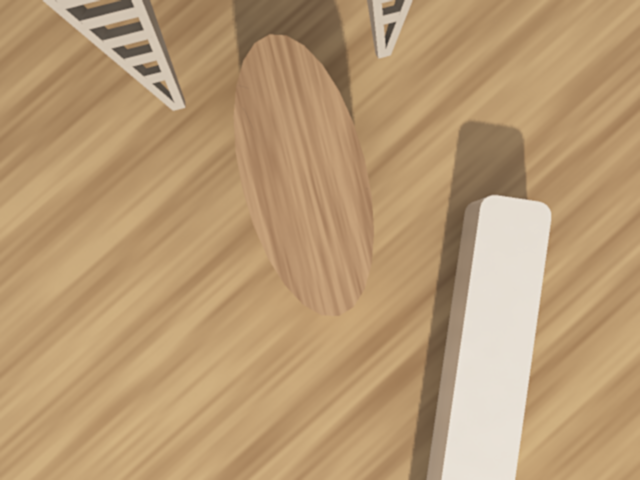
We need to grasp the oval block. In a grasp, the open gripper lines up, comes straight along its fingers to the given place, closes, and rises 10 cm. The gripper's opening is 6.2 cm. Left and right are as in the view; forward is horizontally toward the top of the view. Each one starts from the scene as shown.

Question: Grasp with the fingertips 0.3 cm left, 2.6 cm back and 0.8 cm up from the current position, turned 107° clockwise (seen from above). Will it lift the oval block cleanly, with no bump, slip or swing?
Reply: No

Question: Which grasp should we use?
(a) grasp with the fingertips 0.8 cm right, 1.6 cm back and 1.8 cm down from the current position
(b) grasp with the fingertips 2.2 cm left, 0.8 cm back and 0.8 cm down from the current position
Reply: (a)

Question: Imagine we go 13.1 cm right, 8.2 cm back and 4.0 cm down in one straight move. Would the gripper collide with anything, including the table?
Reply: Yes

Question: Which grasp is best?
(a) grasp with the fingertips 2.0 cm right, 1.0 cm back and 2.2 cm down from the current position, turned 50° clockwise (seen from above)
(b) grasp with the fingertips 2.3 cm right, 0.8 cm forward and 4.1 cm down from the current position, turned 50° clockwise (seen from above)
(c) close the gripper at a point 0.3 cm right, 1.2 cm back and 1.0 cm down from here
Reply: (c)

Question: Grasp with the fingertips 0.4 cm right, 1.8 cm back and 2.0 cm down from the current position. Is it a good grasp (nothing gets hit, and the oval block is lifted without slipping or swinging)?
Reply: Yes

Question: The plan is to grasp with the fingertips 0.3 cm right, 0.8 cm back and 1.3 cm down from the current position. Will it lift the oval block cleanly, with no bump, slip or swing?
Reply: Yes.

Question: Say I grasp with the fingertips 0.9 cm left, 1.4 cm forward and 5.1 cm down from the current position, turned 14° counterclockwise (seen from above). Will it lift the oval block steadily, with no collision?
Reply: No

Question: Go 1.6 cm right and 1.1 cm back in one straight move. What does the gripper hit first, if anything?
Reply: Nothing
